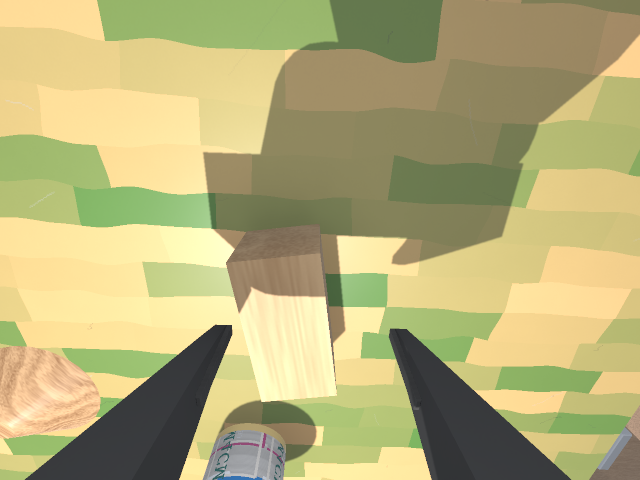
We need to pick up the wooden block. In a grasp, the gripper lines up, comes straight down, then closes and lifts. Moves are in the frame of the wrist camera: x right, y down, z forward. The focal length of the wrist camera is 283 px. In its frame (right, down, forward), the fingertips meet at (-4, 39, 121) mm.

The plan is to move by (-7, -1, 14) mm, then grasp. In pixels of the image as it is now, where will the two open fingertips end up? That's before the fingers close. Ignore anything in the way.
(226, 317) and (367, 320)

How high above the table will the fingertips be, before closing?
28 mm

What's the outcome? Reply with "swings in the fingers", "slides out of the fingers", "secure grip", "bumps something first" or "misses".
secure grip
